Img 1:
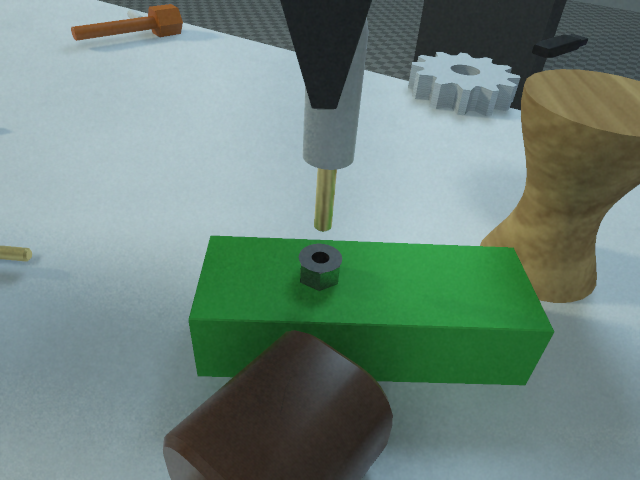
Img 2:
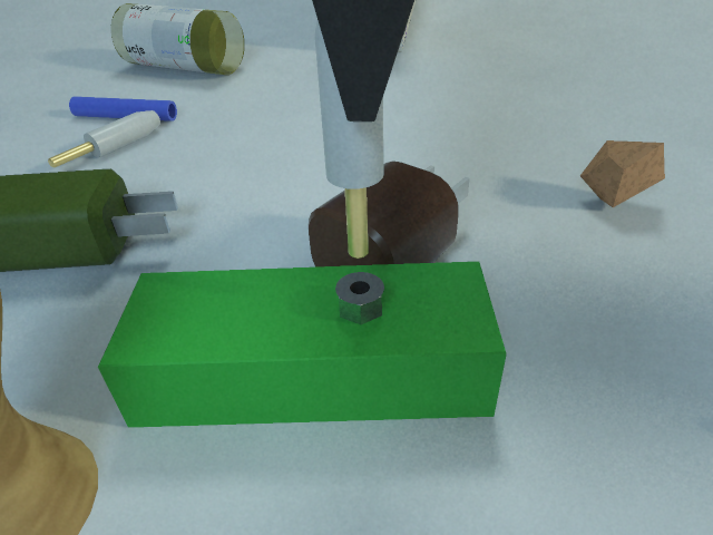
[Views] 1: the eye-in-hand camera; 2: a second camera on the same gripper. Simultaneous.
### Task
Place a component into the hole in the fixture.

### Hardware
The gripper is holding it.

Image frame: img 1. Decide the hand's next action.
It's lined up and straight, so guide it straight in.
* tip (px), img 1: (322, 227)
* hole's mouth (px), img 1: (320, 257)
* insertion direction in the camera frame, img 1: [-0.06, 0.77, 0.63]
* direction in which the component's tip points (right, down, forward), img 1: [-0.06, 0.77, 0.63]
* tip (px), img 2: (358, 254)
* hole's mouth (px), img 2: (359, 287)
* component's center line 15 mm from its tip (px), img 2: (355, 188)
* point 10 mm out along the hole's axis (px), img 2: (358, 249)
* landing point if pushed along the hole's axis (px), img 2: (360, 287)
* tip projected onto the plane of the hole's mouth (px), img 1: (320, 257)
